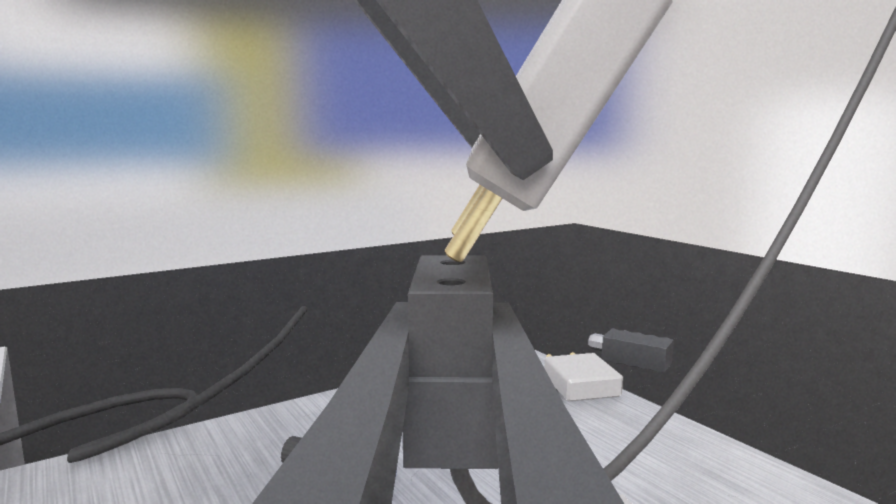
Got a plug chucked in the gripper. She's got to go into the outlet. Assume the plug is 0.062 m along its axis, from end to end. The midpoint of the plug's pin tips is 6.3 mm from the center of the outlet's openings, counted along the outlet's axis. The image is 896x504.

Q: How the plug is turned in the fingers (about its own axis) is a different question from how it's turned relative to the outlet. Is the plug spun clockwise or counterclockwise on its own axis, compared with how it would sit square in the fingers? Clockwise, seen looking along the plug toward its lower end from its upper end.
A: Clockwise

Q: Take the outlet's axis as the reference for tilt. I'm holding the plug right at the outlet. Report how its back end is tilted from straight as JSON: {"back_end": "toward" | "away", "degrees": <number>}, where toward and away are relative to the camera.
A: {"back_end": "toward", "degrees": 5}

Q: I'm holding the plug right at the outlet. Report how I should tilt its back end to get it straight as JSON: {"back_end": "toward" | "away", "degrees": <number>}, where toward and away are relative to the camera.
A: {"back_end": "away", "degrees": 5}

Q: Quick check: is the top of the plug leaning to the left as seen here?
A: No.

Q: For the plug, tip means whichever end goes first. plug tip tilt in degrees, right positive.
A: -31

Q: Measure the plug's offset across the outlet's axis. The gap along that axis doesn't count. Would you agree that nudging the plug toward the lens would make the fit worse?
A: Yes

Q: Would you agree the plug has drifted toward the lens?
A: Yes

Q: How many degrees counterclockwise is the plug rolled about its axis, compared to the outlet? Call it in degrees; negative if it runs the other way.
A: -2

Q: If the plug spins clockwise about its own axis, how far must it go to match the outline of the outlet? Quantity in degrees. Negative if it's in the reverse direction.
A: -2

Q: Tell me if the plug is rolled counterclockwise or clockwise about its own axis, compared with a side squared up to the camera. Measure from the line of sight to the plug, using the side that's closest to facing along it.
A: Counterclockwise

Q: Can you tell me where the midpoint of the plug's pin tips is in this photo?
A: (455, 246)

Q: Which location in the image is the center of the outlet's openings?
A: (452, 271)

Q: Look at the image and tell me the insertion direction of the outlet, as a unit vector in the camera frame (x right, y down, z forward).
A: [0.01, 0.98, 0.20]

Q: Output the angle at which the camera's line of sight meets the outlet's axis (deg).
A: 77

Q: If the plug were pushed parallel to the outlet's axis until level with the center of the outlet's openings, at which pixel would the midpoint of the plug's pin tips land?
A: (455, 273)

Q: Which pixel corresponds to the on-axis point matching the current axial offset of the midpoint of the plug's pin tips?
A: (451, 244)
